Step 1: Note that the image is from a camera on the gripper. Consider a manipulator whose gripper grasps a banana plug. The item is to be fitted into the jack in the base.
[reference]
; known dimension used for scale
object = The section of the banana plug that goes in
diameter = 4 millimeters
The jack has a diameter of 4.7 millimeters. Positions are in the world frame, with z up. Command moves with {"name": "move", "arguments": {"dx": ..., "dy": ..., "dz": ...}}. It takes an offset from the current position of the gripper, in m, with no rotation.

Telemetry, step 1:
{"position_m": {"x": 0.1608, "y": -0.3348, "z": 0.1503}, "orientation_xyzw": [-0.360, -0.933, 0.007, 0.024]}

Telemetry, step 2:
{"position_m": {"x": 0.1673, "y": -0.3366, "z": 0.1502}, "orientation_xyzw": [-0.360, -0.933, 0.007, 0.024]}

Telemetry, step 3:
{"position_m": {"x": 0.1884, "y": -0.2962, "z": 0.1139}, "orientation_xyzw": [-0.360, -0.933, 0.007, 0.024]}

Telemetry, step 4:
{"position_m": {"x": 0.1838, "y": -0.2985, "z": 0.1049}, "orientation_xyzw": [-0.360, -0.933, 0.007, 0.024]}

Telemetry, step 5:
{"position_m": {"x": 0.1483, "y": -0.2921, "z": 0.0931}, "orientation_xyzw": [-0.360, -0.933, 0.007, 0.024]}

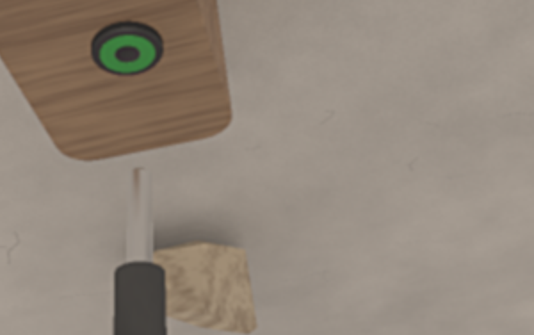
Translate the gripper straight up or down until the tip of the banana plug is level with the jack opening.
{"name": "move", "arguments": {"dx": 0.0000, "dy": 0.0000, "dz": -0.0246}}
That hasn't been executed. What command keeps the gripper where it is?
{"name": "move", "arguments": {"dx": 0.0000, "dy": 0.0000, "dz": 0.0000}}
